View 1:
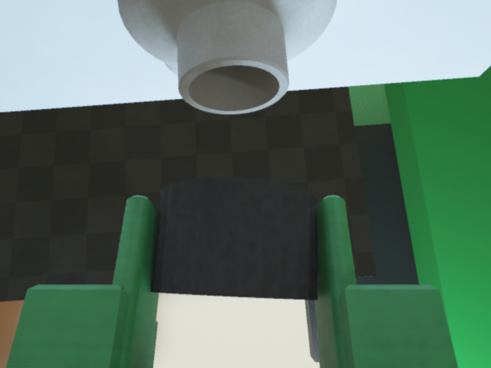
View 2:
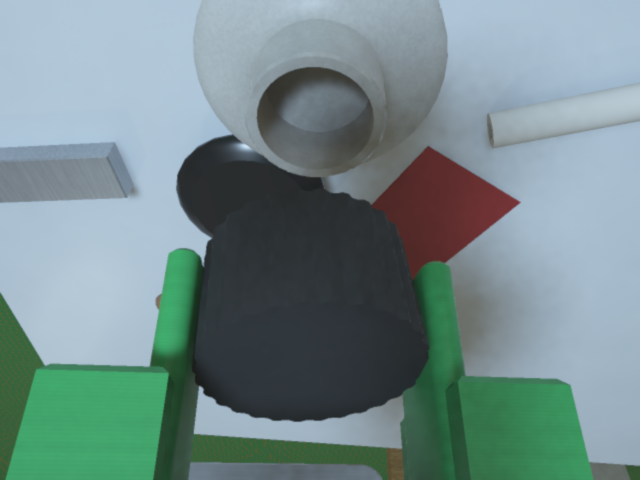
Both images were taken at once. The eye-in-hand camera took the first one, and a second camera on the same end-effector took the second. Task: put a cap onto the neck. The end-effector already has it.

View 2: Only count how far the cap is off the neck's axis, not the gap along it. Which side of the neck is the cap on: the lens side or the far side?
the far side
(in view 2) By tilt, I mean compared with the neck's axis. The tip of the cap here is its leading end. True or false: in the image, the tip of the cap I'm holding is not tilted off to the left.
False
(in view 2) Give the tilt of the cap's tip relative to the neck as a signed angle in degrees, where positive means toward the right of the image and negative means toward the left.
-6°
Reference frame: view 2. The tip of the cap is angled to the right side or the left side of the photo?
It is angled to the left side.
